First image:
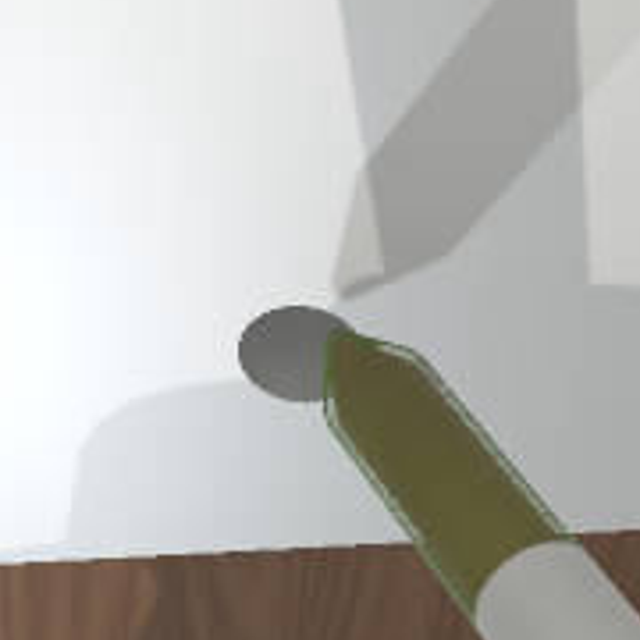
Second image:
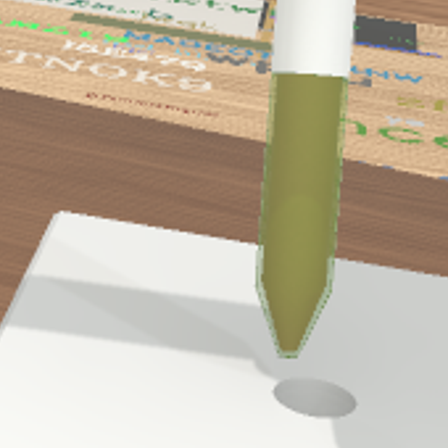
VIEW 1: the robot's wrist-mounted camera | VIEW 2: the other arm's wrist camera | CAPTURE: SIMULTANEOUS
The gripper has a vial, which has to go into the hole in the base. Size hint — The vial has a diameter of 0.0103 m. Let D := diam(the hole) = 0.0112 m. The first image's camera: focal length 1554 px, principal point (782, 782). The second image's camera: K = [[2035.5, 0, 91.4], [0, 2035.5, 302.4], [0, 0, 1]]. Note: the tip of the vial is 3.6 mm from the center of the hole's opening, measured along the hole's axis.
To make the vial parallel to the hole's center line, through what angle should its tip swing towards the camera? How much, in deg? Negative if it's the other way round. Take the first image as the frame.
6.3
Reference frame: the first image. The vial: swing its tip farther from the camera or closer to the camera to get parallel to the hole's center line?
closer
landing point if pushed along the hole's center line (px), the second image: (283, 381)
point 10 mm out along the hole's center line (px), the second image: (327, 330)
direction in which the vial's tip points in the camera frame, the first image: [-0.55, -0.67, 0.50]
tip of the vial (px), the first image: (336, 341)
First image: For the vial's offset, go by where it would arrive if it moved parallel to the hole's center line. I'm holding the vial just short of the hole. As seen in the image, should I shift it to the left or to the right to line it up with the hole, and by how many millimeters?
To the left, 3.1 mm
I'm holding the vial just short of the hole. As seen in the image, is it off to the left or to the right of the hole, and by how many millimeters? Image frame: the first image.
To the right, 3.1 mm
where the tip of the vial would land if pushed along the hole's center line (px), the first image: (334, 315)
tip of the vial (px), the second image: (287, 357)
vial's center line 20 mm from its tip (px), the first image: (435, 468)
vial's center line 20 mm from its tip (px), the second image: (299, 208)
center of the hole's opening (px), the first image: (301, 355)
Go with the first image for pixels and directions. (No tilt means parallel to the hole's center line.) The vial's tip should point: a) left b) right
b
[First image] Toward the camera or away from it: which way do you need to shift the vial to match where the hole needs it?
Away
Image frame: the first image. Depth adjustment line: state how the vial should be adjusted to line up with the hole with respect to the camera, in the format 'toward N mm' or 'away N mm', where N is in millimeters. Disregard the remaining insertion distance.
away 4.5 mm
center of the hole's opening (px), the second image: (314, 397)
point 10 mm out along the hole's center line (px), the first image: (307, 429)
